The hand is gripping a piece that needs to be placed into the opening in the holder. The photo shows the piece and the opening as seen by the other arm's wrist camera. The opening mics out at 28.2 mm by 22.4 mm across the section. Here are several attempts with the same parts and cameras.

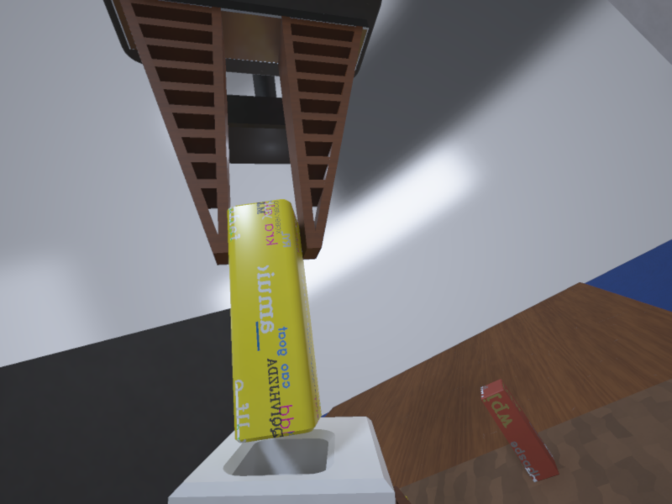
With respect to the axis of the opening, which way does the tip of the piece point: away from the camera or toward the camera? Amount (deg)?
Toward, 8°
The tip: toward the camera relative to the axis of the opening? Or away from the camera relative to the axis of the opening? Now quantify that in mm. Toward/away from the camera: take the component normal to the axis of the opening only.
Toward, 2.0 mm
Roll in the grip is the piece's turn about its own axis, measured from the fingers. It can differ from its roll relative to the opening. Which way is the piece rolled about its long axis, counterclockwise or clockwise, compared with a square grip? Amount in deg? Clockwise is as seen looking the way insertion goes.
Clockwise, 15°
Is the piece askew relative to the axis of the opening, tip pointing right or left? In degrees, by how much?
Right, 6°
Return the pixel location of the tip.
(283, 429)
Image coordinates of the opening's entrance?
(285, 448)

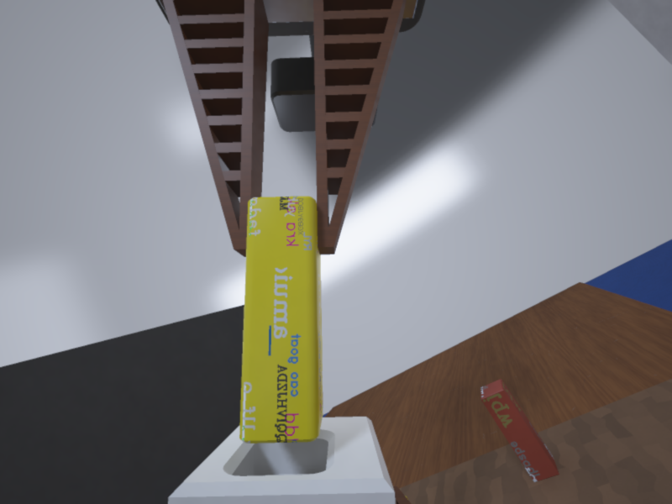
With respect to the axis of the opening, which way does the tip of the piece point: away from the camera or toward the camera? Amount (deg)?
0°
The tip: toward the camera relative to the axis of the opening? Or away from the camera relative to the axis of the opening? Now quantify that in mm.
0.0 mm
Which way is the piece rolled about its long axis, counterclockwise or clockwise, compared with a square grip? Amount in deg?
0°
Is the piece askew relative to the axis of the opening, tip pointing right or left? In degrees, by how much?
0°
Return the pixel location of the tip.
(285, 427)
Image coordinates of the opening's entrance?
(285, 448)

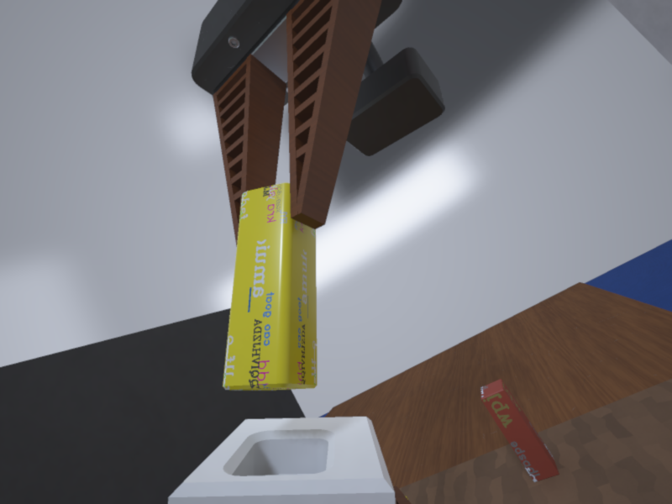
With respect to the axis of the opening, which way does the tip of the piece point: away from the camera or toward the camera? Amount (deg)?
Toward, 11°
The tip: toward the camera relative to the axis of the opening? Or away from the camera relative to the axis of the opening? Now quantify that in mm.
Away, 4.0 mm
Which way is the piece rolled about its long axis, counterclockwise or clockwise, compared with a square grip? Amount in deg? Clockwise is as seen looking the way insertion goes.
Counterclockwise, 24°
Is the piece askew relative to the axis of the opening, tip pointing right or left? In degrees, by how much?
Left, 1°
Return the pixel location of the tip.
(273, 388)
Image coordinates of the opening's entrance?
(285, 448)

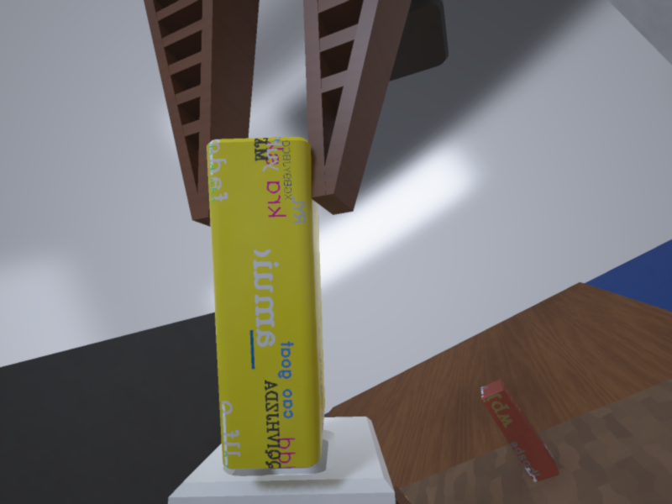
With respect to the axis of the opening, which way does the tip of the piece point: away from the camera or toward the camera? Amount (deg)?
Away, 15°
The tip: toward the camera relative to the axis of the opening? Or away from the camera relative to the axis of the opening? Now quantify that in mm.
Toward, 16.0 mm
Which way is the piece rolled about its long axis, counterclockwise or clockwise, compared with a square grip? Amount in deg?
Counterclockwise, 21°
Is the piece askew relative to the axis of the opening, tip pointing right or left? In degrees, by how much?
Right, 3°
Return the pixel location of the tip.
(280, 432)
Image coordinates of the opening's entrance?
(285, 448)

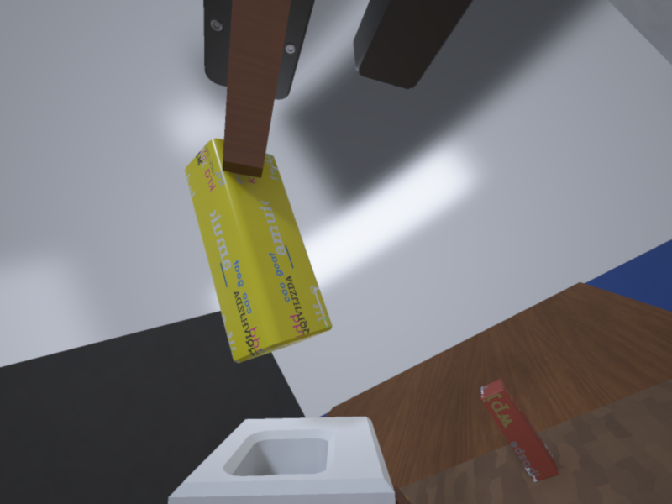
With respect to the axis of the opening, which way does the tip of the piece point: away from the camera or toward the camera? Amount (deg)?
Toward, 5°
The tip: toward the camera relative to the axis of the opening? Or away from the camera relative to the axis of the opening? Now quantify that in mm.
Toward, 0.1 mm
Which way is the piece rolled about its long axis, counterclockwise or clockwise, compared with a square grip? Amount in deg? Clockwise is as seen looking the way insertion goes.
Counterclockwise, 30°
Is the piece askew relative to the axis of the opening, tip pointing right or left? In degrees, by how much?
Right, 18°
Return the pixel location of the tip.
(286, 345)
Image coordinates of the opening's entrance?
(285, 448)
